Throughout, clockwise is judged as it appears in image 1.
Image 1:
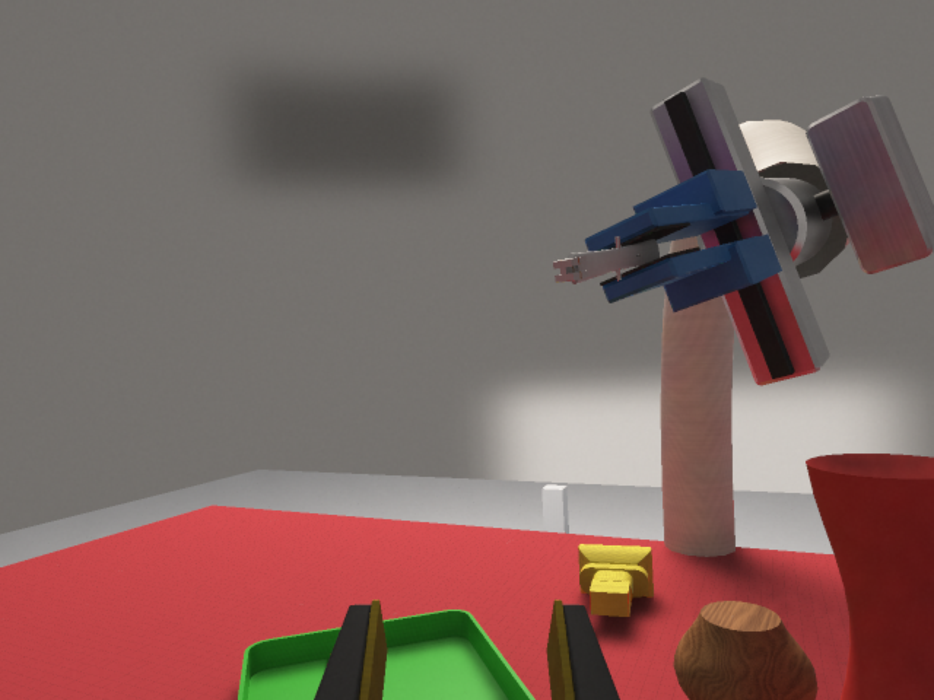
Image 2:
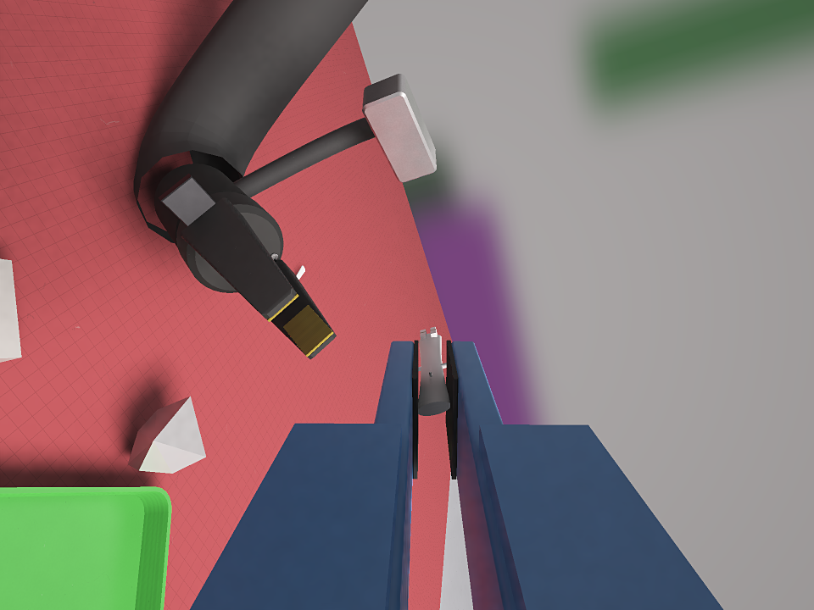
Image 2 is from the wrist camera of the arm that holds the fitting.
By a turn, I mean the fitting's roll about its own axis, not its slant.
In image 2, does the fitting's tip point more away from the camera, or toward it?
Away
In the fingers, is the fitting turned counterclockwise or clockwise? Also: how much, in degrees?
Clockwise, 15°
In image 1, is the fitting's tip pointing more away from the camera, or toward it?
Toward
